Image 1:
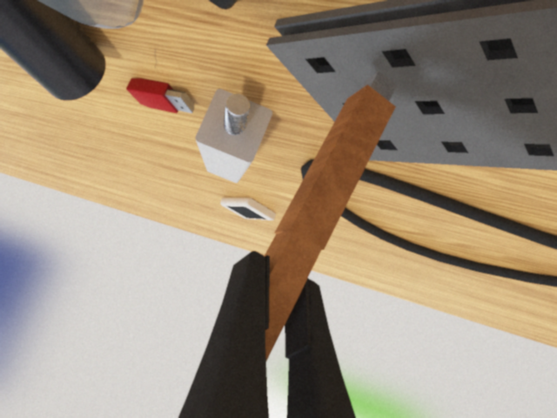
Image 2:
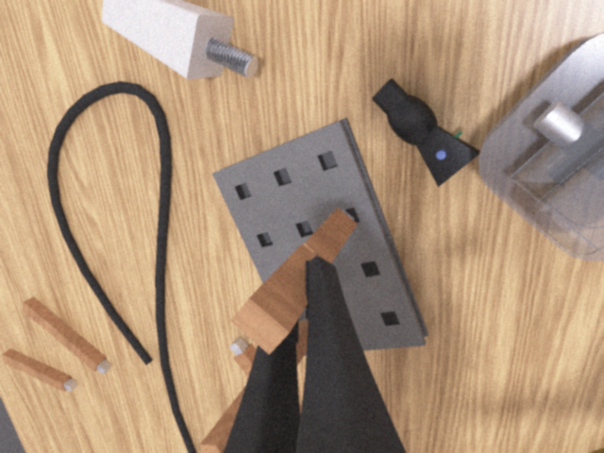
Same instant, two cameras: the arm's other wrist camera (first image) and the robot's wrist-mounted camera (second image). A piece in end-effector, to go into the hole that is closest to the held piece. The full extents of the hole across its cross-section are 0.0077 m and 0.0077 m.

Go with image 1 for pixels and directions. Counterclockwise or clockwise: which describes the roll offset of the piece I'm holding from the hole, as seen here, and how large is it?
Counterclockwise, 31°.
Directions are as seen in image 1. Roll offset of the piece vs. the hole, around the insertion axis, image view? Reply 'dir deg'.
ccw 31
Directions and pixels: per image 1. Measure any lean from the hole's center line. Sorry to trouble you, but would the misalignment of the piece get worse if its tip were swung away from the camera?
Yes
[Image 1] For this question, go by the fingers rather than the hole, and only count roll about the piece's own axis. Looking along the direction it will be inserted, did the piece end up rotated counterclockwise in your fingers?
Yes
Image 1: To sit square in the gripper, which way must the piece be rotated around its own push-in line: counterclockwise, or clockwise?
It must be rotated clockwise, by 13 degrees.
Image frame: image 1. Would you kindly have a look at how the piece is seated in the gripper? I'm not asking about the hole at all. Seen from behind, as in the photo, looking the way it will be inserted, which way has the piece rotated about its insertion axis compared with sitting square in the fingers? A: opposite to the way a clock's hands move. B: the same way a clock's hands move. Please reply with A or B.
A
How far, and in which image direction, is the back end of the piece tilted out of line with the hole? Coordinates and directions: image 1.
7° to the left
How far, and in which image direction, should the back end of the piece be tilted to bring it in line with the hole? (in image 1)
7° to the right
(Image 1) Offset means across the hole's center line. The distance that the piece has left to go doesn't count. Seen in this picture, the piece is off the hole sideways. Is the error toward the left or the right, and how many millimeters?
Toward the left, 2.3 mm
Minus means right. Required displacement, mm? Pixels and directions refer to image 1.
-2.3 mm
